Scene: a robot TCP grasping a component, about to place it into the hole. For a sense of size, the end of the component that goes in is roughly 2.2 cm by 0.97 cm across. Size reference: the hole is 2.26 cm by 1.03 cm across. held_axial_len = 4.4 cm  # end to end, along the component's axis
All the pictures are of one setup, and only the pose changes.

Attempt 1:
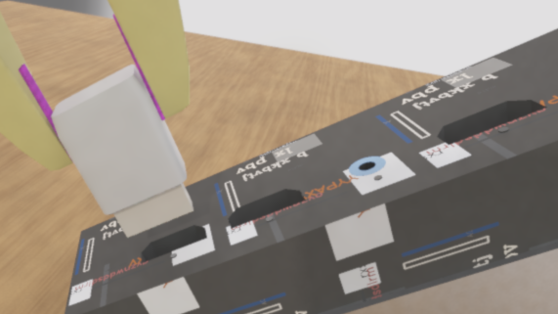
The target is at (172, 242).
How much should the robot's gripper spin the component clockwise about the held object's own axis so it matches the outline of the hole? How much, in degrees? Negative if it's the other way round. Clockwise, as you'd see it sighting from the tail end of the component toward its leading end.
0.0

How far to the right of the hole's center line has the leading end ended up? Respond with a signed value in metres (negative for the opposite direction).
0.0000

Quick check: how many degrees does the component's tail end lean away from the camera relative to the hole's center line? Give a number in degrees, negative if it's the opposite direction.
0.0

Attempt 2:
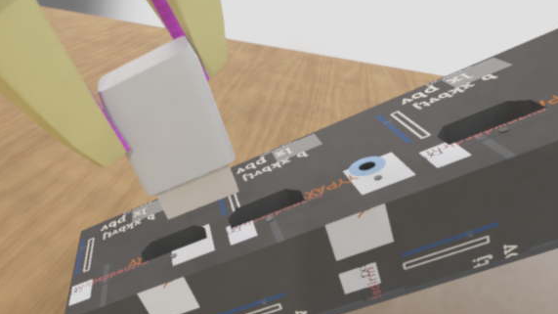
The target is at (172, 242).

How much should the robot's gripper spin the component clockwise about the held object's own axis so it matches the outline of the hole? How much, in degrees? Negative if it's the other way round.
0.2

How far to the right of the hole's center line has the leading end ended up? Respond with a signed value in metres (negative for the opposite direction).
0.0139

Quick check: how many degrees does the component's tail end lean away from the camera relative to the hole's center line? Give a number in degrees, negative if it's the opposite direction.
-2.5

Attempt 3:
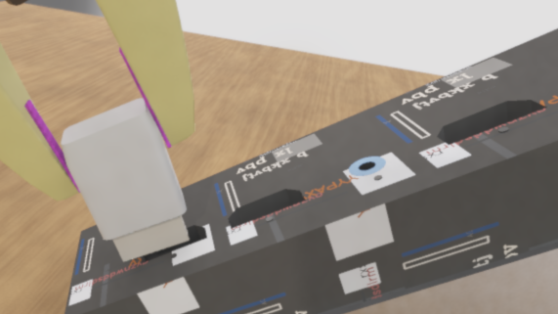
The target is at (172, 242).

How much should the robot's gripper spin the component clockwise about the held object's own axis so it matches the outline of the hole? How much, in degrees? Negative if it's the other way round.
2.6

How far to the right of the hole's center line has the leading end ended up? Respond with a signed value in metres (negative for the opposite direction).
-0.0052

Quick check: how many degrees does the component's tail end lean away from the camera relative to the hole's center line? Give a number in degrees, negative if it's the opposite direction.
-2.5

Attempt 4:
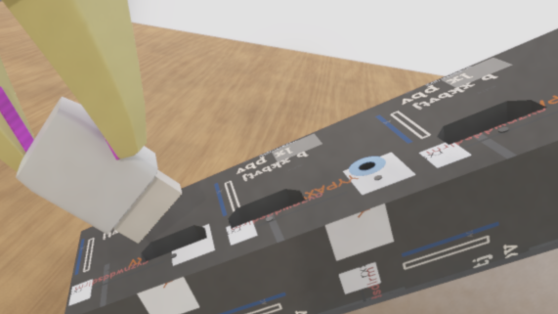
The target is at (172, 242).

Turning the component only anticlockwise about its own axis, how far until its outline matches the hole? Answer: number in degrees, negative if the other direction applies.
-1.5
